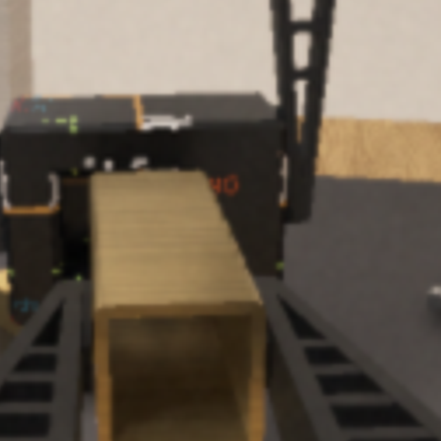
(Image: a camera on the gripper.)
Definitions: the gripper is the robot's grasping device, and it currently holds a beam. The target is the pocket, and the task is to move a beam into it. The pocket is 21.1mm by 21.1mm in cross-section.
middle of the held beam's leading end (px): [149, 229]
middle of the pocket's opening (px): [116, 233]
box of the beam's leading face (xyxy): [88, 170, 207, 287]
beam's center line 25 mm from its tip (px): [158, 274]
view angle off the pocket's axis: 17.4°
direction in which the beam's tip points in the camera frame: [-0.05, -0.34, 0.94]
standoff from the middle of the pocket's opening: 18 mm
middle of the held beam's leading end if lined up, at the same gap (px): [117, 264]
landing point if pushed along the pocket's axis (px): [145, 200]
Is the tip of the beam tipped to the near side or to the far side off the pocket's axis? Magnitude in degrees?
1.5° to the far side
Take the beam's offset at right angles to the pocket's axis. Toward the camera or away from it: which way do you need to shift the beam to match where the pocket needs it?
Away
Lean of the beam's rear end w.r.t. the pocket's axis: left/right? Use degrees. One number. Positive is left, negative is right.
-1.3
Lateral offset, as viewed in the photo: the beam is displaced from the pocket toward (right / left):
Right
